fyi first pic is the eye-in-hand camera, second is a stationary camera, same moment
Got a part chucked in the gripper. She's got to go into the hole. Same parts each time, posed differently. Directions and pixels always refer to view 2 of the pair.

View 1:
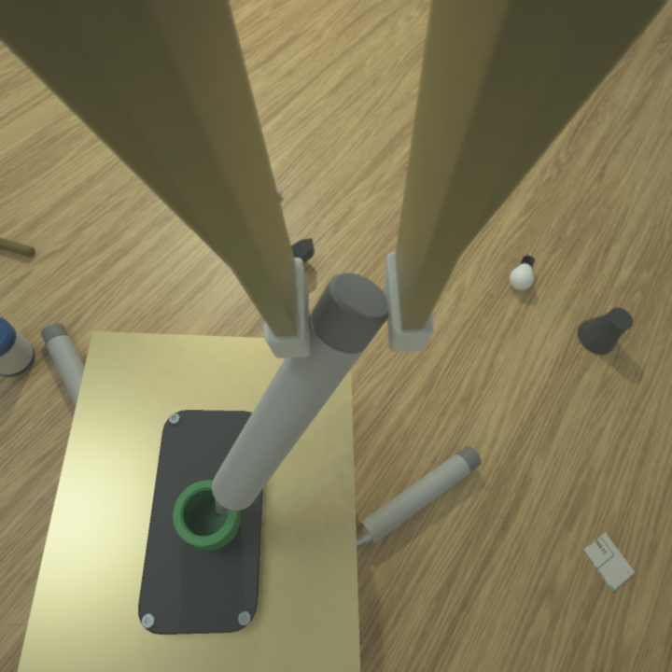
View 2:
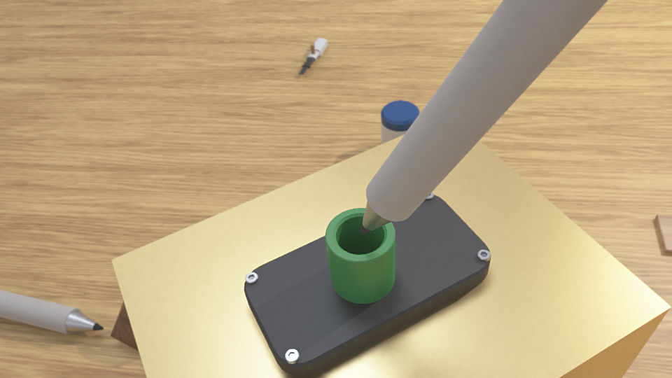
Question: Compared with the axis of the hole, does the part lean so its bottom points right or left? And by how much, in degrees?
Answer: 25 degrees left
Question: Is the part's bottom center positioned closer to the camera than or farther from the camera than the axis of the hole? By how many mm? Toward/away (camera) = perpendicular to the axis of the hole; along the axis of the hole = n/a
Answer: 6.0 mm closer
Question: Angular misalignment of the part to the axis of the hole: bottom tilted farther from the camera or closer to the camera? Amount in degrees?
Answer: 10 degrees farther
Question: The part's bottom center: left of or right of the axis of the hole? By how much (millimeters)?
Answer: 1.1 mm right
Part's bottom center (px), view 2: (362, 231)
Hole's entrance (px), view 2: (360, 233)
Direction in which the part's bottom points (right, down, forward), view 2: [-0.35, 0.53, 0.77]

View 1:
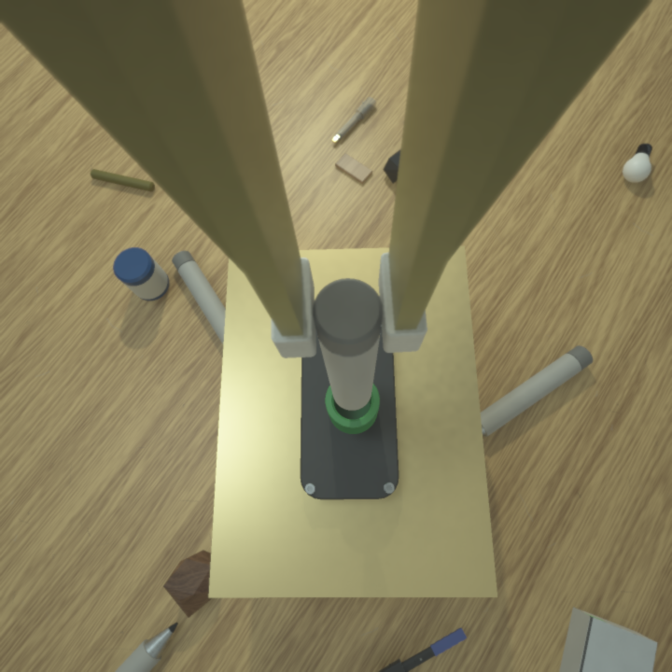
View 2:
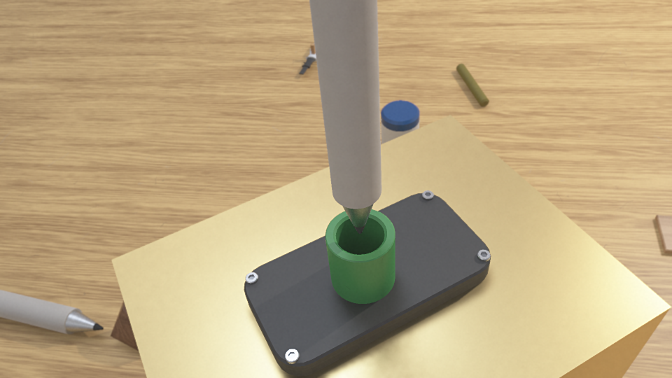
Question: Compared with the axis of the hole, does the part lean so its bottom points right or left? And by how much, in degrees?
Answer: 0 degrees
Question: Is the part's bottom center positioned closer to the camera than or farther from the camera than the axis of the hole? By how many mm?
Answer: 0.0 mm
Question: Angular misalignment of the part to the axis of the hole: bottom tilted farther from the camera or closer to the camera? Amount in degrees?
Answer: 0 degrees
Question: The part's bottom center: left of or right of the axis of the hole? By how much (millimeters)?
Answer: 0.0 mm
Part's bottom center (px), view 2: (359, 231)
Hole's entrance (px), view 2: (360, 233)
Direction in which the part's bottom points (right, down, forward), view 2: [0.08, 0.69, 0.72]

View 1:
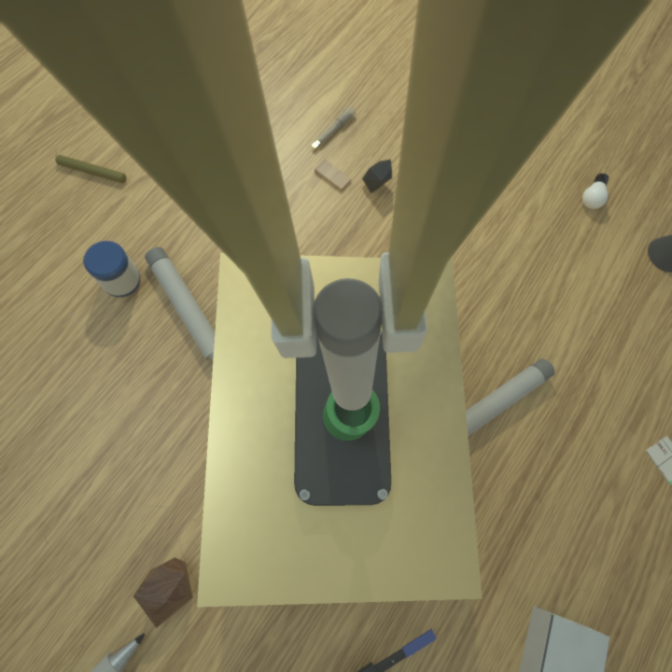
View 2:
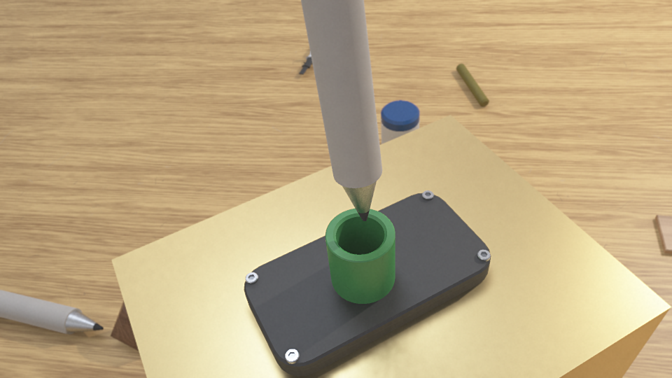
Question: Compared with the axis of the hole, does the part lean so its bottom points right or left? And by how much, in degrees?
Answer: 4 degrees right
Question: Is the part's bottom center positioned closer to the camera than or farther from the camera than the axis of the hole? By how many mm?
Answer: 2.3 mm farther
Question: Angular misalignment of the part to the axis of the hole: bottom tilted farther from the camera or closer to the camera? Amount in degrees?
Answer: 6 degrees closer
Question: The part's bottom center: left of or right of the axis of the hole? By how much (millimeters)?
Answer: 2.1 mm right
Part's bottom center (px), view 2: (364, 219)
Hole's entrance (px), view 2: (360, 233)
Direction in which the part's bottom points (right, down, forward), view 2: [0.14, 0.76, 0.64]

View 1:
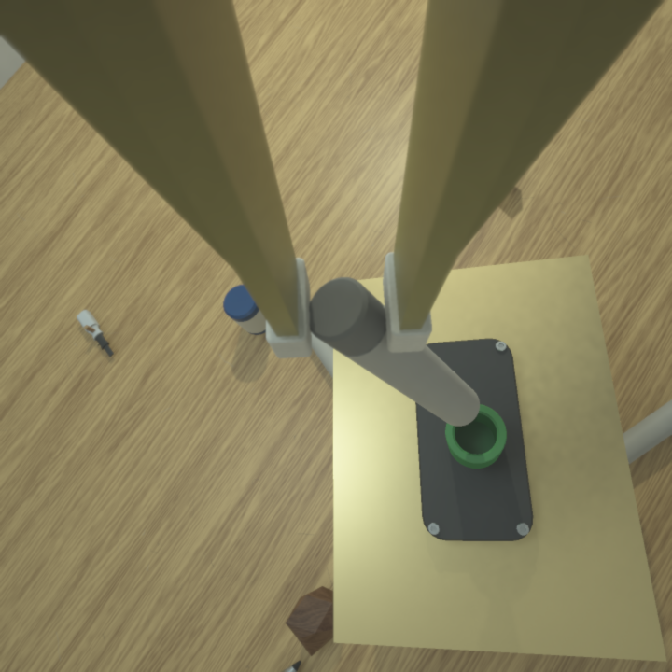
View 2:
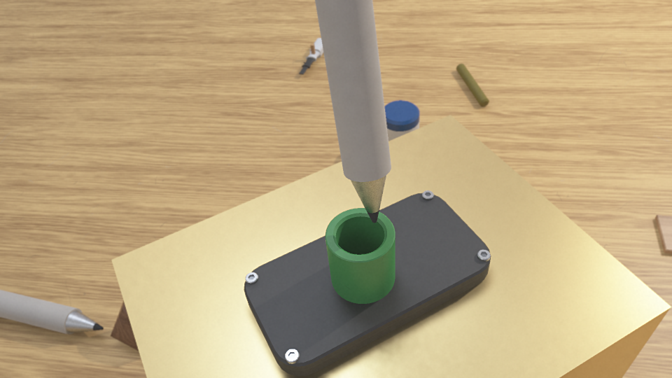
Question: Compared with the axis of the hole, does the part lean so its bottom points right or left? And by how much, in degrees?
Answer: 4 degrees right
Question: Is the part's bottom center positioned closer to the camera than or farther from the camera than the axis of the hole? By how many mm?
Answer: 3.4 mm farther
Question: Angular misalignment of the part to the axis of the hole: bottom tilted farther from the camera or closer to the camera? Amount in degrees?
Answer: 15 degrees closer
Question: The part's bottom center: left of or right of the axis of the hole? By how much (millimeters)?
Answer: 5.8 mm right
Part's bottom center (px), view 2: (374, 221)
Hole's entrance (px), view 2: (360, 233)
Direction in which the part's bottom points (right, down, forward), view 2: [0.15, 0.85, 0.51]
